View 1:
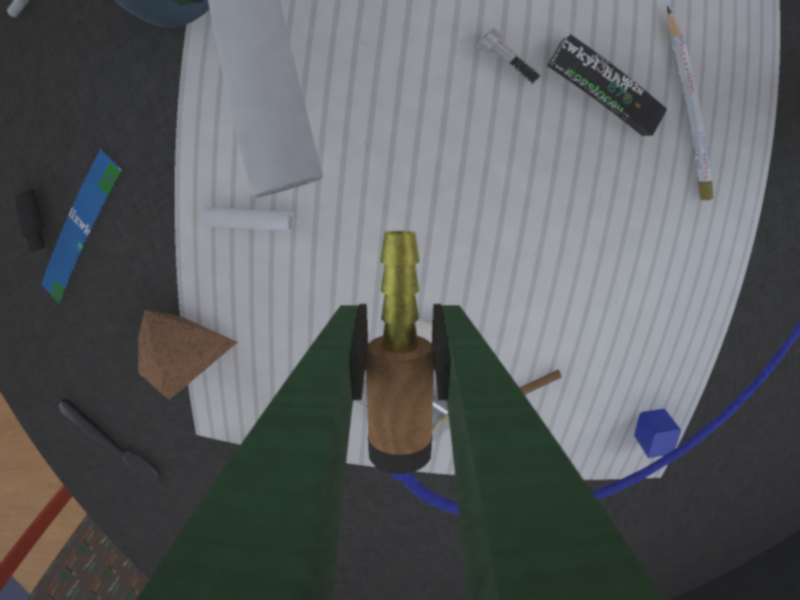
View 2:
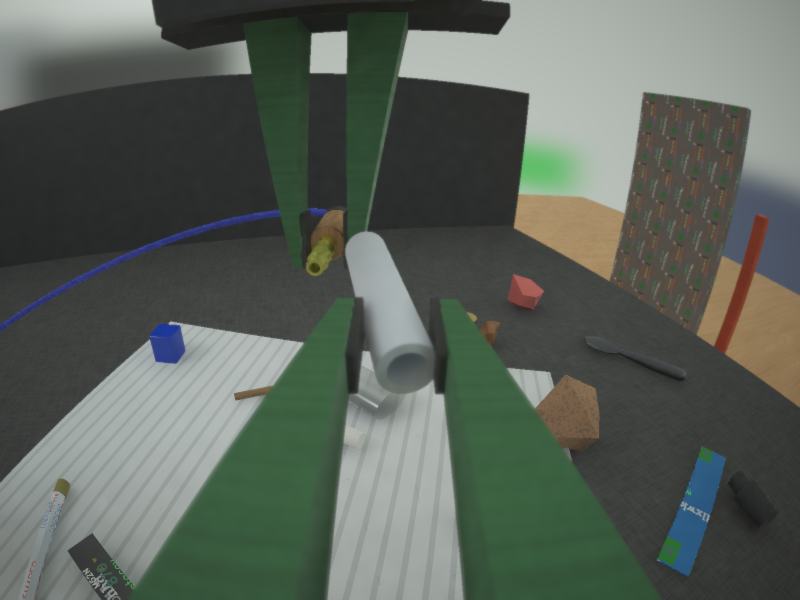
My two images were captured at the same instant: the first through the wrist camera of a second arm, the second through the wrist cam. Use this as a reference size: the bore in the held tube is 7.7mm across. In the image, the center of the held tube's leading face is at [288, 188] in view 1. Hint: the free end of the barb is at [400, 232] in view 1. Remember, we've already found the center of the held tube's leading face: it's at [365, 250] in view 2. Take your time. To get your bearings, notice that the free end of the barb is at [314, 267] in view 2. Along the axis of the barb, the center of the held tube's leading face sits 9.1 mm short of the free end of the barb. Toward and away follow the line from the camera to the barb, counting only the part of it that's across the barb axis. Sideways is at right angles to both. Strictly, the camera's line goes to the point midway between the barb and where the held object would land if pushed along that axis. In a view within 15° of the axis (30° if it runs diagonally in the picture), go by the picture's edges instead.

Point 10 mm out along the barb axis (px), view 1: [400, 177]
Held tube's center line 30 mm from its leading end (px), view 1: [248, 21]
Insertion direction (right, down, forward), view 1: [0.00, 0.95, 0.31]
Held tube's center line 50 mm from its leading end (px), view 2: [401, 353]
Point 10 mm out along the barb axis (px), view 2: [307, 281]
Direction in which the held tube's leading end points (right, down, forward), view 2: [-0.21, -0.49, 0.85]
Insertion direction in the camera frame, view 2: [0.03, -0.47, 0.88]
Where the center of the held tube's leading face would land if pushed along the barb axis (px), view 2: [368, 239]
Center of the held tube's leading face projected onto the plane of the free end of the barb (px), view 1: [290, 243]

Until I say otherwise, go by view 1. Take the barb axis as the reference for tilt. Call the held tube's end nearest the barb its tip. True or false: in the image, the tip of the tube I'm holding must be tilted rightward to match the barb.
False

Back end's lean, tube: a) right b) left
b

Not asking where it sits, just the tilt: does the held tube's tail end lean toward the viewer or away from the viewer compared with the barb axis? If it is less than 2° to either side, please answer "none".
Away

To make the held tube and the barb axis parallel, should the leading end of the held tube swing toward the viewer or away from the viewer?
Away

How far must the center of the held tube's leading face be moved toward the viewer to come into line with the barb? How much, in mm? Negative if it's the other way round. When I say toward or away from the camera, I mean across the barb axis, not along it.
-7.5

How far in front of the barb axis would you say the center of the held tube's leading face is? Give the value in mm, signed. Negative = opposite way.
7.5

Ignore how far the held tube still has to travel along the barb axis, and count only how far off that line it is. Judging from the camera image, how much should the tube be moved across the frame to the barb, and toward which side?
18.8 mm toward the right

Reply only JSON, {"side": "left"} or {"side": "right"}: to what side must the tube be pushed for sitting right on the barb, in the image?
{"side": "right"}
